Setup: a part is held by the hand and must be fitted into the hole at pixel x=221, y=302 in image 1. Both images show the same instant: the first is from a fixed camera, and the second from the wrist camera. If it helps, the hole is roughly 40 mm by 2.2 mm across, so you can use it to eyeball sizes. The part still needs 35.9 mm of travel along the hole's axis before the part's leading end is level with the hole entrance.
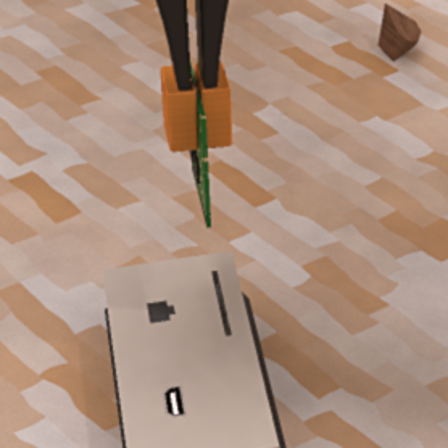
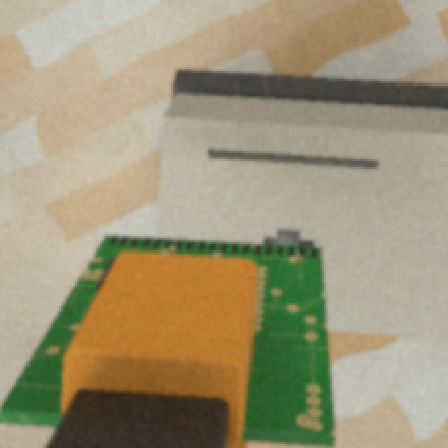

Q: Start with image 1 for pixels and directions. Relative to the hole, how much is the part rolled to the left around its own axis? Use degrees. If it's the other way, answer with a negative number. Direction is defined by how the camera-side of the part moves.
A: -0.8
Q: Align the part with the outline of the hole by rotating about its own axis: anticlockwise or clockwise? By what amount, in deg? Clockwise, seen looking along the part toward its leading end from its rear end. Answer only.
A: 0.8° clockwise
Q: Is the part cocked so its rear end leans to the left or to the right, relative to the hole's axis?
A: right
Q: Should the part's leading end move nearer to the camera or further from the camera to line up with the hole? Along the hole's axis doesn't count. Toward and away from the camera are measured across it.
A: nearer
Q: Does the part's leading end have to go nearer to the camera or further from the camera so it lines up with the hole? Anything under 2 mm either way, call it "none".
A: nearer
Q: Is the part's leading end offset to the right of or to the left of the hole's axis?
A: left
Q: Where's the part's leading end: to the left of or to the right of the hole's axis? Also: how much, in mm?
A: 3 mm left
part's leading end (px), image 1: (201, 197)
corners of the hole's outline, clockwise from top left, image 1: (211, 271), (217, 270), (231, 335), (225, 336)
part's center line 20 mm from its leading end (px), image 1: (198, 149)
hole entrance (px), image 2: (292, 159)
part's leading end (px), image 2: (212, 245)
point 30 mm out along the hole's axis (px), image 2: (290, 222)
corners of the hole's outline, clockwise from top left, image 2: (207, 148), (378, 160), (378, 169), (207, 158)
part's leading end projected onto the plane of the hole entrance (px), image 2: (232, 164)
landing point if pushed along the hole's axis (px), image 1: (210, 280)
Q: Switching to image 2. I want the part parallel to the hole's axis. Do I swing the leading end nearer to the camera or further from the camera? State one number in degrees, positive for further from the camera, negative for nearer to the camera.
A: -2.8
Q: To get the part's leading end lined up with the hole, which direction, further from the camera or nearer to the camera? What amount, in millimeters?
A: 3 mm nearer
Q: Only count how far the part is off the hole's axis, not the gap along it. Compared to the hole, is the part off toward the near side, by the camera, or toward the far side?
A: Toward the far side, 3 mm.
